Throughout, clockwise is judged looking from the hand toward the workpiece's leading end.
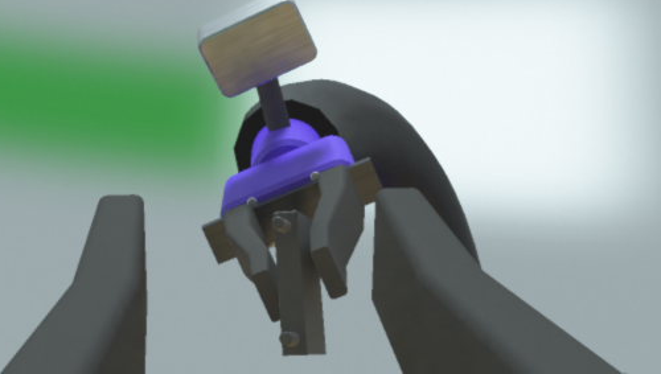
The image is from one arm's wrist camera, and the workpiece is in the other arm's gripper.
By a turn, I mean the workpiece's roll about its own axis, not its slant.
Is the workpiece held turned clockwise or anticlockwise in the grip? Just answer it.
anticlockwise
